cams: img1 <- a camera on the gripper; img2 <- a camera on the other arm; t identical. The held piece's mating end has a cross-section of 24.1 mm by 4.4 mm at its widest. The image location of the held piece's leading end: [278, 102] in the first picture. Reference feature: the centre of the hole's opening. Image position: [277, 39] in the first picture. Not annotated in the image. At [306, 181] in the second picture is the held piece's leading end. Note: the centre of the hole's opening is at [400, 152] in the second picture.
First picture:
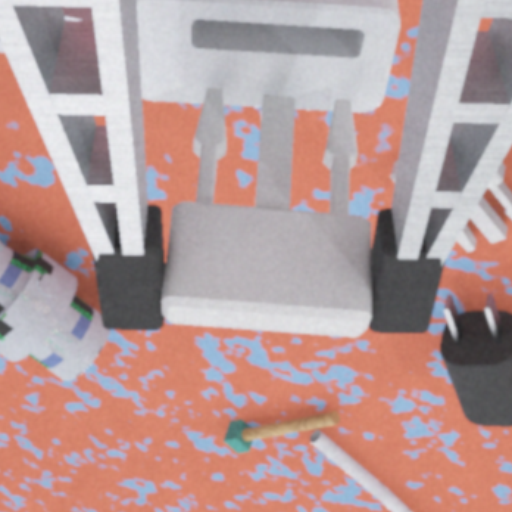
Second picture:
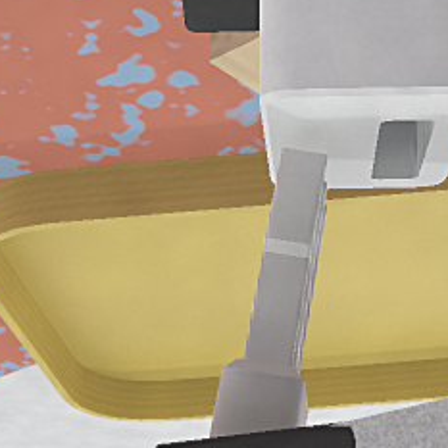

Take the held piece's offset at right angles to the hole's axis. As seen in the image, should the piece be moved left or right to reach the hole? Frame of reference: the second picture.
Right
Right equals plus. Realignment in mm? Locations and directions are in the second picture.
9.9 mm
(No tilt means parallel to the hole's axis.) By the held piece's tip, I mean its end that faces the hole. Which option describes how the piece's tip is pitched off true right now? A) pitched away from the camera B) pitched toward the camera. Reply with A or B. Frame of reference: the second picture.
A
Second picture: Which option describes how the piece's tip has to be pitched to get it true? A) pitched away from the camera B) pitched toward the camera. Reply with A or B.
B
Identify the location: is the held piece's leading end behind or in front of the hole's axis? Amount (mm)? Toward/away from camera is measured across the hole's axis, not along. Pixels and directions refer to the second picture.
0.6 mm behind
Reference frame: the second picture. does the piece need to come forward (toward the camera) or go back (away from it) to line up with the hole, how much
forward, 0.6 mm
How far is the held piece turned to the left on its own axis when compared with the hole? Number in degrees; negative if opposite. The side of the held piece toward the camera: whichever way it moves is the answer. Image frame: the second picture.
1
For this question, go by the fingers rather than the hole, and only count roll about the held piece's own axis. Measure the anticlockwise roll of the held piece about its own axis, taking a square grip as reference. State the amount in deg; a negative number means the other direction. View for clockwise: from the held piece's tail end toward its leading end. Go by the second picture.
-2
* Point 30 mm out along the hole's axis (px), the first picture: [281, 193]
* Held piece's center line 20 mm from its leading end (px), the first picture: [271, 216]
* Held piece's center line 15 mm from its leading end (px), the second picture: [280, 327]
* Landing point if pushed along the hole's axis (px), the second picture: [306, 156]
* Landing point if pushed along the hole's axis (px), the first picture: [278, 90]
